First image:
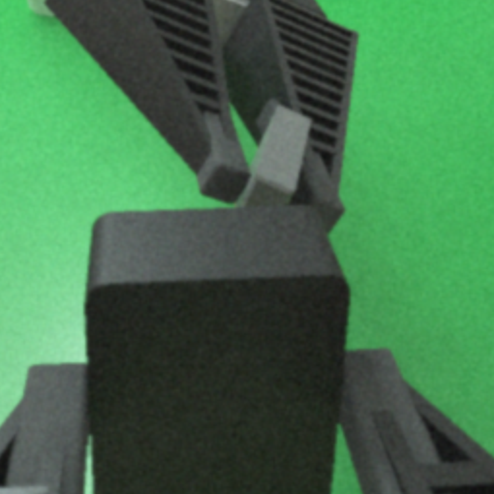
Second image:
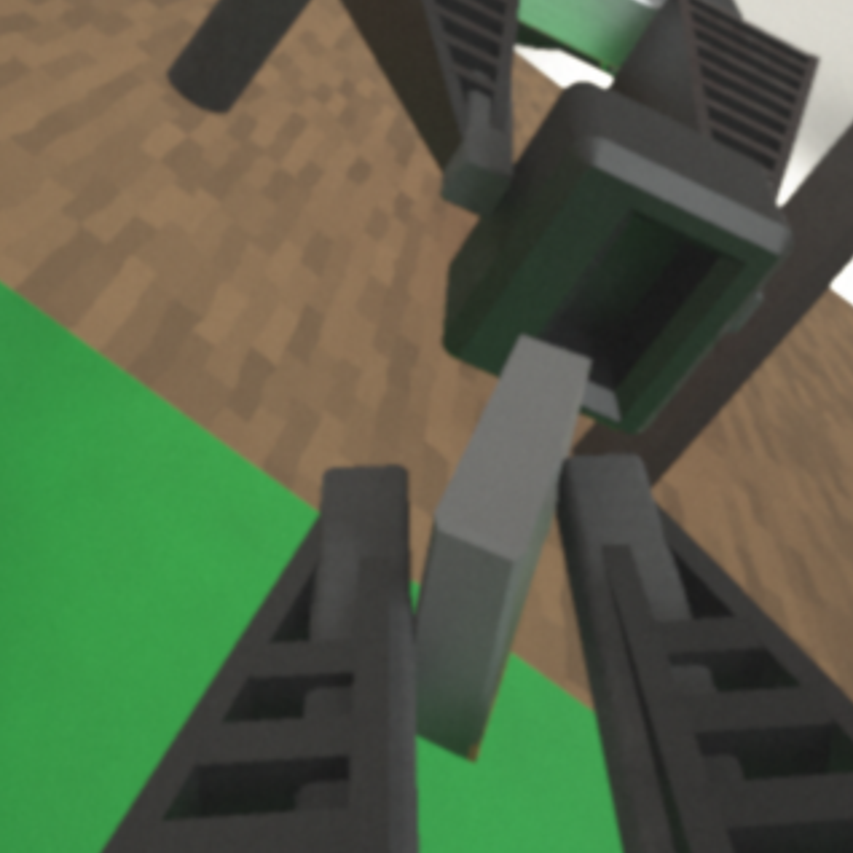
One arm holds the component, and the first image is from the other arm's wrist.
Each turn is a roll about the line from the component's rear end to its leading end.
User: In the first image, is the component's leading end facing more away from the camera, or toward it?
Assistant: Toward

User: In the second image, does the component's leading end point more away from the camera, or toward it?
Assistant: Away

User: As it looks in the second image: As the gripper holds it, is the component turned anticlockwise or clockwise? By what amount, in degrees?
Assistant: 10° clockwise

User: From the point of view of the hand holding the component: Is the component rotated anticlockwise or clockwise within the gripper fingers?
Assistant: Clockwise

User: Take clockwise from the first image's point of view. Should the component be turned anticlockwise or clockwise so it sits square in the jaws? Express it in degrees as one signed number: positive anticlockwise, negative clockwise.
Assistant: -10
